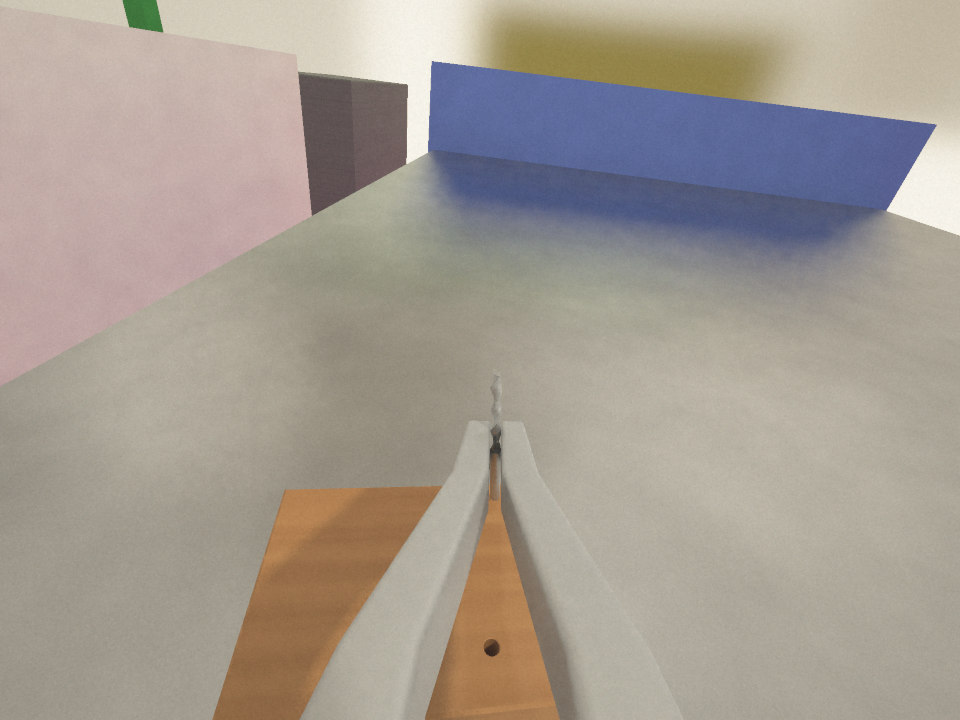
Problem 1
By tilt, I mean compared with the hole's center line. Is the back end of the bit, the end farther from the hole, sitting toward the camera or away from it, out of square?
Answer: Toward the camera
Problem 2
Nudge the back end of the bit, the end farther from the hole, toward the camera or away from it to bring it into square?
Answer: Away from it
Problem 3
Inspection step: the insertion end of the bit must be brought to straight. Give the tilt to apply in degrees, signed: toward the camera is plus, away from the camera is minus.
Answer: 6.9°
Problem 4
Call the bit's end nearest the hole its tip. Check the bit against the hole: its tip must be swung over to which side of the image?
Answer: Left
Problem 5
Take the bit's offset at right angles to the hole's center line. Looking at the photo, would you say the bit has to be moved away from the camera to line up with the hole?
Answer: No
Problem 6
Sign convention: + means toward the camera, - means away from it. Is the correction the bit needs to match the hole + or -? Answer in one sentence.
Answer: The correction is +.
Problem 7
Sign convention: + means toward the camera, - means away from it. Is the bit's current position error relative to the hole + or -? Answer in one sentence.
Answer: The error is -.
